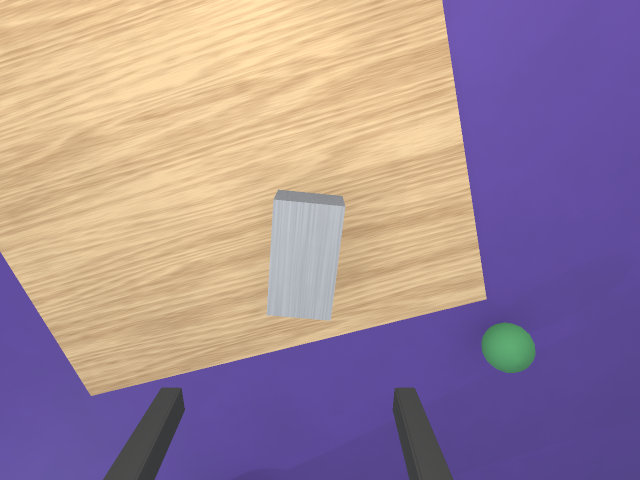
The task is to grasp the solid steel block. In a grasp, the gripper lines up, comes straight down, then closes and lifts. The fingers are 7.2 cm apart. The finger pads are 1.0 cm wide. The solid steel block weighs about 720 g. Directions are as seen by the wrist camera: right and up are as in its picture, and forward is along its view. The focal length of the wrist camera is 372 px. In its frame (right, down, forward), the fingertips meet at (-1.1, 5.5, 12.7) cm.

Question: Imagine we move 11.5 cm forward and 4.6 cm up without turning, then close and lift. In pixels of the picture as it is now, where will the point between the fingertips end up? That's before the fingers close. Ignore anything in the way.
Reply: (303, 253)

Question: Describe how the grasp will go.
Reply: It's held firmly, and lifts cleanly.

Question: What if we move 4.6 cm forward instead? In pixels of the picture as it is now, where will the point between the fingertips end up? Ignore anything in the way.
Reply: (296, 357)

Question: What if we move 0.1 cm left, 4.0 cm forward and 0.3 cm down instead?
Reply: (294, 367)
